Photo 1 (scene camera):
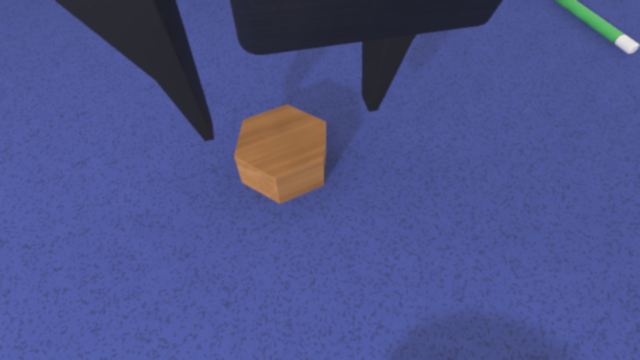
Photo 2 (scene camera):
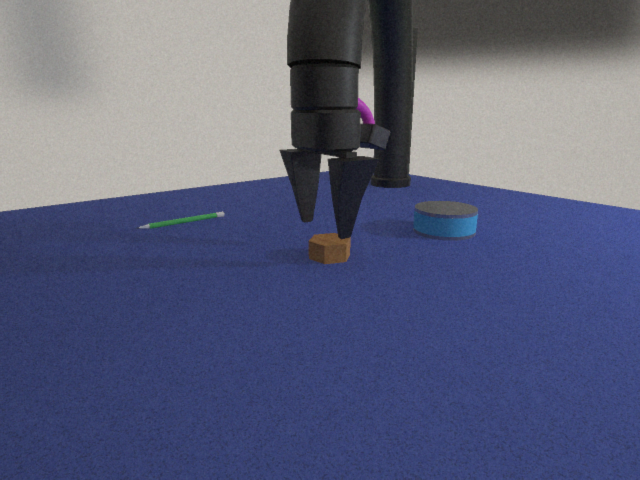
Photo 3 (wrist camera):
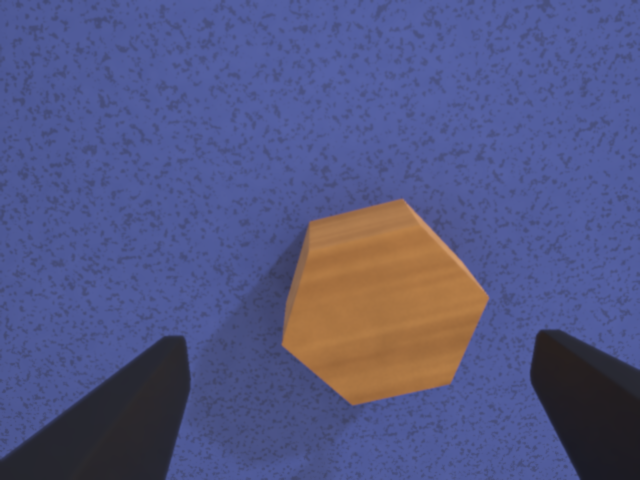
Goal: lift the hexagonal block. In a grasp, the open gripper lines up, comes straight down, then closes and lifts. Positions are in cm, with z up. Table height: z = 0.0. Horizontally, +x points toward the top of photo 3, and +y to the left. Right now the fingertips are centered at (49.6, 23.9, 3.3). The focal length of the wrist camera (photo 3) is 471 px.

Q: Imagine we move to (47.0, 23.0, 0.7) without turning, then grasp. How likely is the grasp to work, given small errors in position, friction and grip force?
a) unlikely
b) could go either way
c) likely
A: a
